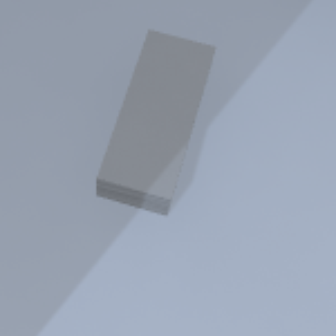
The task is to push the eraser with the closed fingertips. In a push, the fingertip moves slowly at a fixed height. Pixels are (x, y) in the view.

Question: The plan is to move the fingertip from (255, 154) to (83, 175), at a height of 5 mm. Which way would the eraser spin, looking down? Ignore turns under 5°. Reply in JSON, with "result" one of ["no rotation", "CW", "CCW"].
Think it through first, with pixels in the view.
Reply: In the view, it goes mostly left.
The center of mass is at (157, 119).
The push's line passes below the center of mass.
Pushing left, below the center of mass, turns it clockwise.
Answer: {"result": "CW"}
